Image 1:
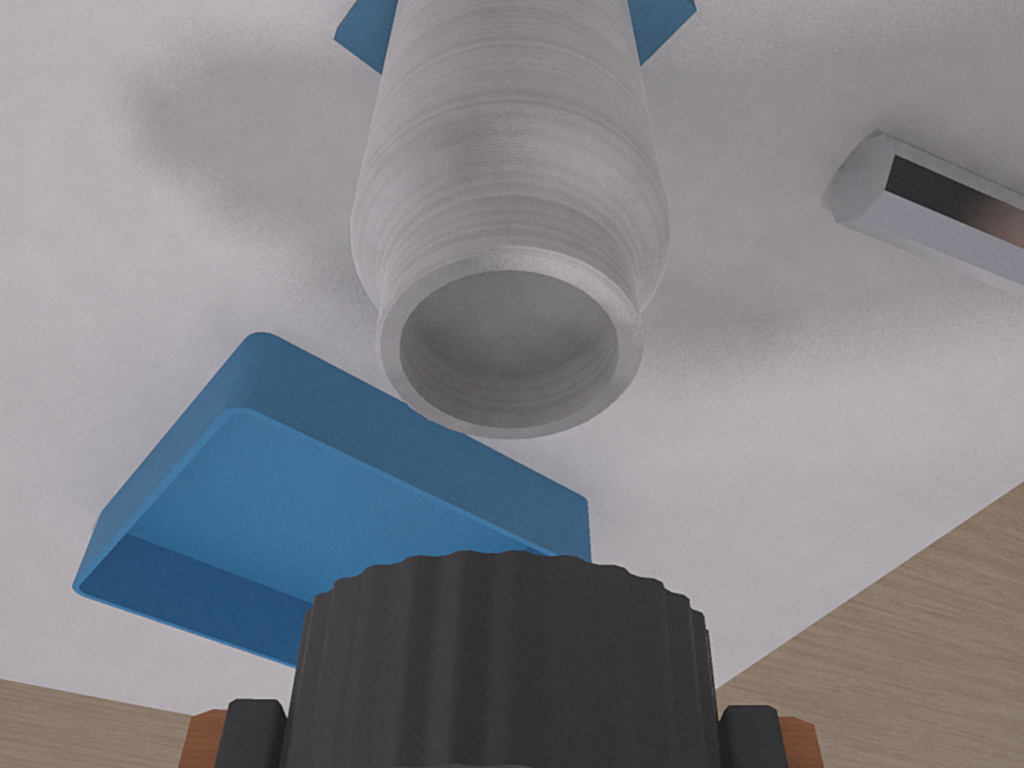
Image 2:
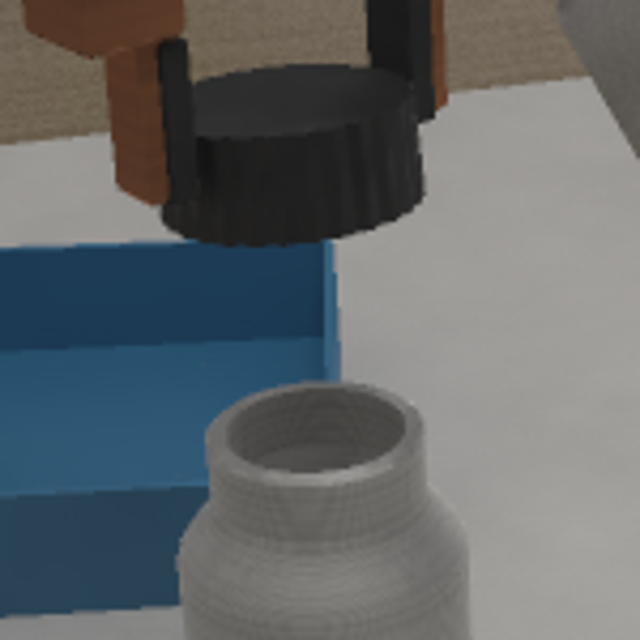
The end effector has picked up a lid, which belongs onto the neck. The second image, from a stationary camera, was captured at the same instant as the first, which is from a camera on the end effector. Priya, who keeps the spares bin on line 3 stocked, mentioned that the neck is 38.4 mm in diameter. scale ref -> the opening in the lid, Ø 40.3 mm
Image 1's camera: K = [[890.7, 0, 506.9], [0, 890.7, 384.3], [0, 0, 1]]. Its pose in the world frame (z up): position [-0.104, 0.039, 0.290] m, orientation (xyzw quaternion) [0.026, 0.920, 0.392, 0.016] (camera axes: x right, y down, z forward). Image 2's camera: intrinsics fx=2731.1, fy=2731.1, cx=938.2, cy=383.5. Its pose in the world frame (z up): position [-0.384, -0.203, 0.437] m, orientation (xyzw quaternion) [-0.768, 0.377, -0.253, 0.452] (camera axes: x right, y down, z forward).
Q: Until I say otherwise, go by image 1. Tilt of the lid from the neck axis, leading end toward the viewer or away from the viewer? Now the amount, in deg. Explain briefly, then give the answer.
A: Leading end at x=505, y=639
10 mm back along its center line: x=503, y=732
If it were straight, that would be at x=504, y=728
The difference has a component of 4.7 px away from the viewer
At about 3.96 px/mm, that's 4.7 / 3.96 = 1.2 mm
Its back end leans asin(1.2 / 10) = 7° that way, so its leading end points toward the viewer
=> toward, 7 deg
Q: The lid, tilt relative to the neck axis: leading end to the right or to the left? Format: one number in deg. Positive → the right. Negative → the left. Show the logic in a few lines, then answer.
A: Leading end at x=505, y=639
10 mm back along its center line: x=503, y=732
If it were straight, that would be at x=504, y=728
The difference has a component of 1.8 px to the left
At about 9.61 px/mm, that's 1.8 / 9.61 = 0.2 mm
Its back end leans asin(0.2 / 10) = 1° that way, so its leading end points to the right
=> +1
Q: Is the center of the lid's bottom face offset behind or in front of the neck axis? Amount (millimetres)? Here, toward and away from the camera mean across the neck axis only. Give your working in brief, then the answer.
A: Image 1: leading end at x=505, y=639, neck at x=509, y=356
Image 2: leading end at x=294, y=204, neck at x=316, y=429
Let g be the gap along the axis, d the offset away from image 1's camera, and s the offset to the right in image 1
s ≈ 0.0 mm
In image 1 it looks 31.6 mm out along the axis: 0.7 g + 0.72 d = 31.6
In image 2 it looks -1.1 mm across the axis (right is positive): -0.6 d - 0.8 s = -1.1
Solving: g = 43.3 mm, d = 1.8 mm
=> behind, 1.8 mm
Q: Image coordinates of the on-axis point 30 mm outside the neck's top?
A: x=507, y=531
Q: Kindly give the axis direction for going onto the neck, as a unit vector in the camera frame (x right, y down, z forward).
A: [0.01, -0.72, 0.69]
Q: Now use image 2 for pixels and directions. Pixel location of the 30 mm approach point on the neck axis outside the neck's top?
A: x=306, y=277
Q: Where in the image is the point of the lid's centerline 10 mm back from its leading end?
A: x=287, y=148
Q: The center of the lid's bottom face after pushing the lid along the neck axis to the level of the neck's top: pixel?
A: x=309, y=425
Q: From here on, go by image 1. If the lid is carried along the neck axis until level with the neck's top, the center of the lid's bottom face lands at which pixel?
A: x=508, y=365
